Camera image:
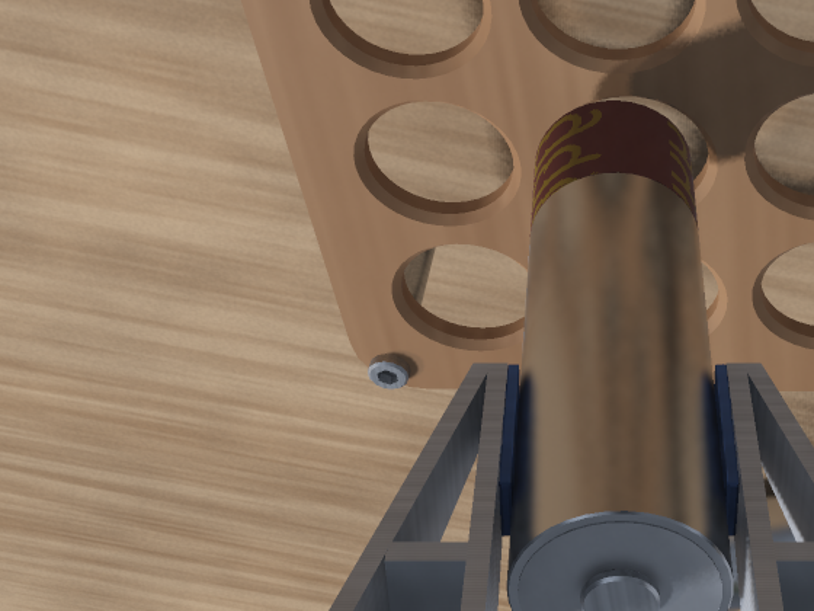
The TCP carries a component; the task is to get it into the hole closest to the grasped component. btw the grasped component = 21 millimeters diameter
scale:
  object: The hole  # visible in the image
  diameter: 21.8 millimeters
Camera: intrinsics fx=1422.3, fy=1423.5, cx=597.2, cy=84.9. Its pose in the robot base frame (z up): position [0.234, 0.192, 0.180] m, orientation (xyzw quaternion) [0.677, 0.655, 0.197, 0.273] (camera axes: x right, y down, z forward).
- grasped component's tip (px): (613, 165)
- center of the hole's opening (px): (631, 162)
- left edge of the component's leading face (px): (535, 159)
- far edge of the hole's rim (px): (624, 216)
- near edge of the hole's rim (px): (638, 103)
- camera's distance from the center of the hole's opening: 20.1 cm
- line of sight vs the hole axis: 42°
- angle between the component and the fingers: 0°
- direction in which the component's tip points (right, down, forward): [0.00, -0.52, 0.86]
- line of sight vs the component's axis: 34°
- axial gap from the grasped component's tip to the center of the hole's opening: 7.4 mm
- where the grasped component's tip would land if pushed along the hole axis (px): (617, 129)
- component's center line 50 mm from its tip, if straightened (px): (574, 478)
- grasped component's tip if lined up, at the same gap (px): (627, 198)
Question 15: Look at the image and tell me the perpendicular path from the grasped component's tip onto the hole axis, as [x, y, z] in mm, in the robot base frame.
[6.0, 1.6, 0.0]
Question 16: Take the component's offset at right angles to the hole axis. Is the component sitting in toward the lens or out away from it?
in
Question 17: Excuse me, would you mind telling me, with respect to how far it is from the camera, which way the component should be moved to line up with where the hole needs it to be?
Farther from the camera
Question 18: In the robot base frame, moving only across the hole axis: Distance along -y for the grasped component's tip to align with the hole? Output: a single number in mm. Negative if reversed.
-1.6
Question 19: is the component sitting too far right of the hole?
no
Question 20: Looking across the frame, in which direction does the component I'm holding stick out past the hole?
To the left.
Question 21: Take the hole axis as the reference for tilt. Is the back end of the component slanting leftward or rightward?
It slants rightward.
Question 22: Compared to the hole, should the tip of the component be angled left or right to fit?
Right.
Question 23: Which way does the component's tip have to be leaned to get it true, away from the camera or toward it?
Toward
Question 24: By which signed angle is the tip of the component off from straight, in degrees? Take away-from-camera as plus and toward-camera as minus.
+8°
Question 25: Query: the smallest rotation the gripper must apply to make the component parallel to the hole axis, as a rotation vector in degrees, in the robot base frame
[6, 8, 0]
